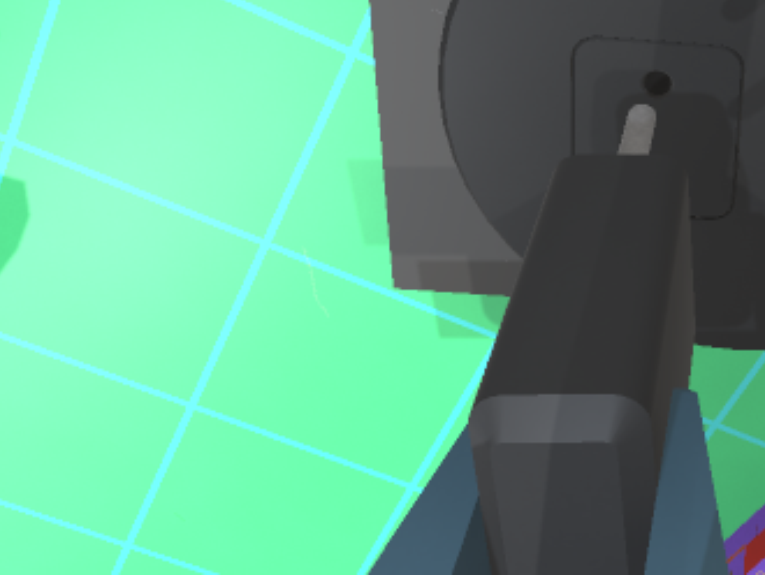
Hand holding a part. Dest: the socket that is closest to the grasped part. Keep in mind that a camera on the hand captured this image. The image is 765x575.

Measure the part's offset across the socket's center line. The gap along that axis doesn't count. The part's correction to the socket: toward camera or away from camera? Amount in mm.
Away from camera, 2.6 mm.
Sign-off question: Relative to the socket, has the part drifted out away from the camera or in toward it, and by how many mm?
In toward the camera, 2.6 mm
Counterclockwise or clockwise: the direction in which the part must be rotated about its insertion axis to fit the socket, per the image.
clockwise
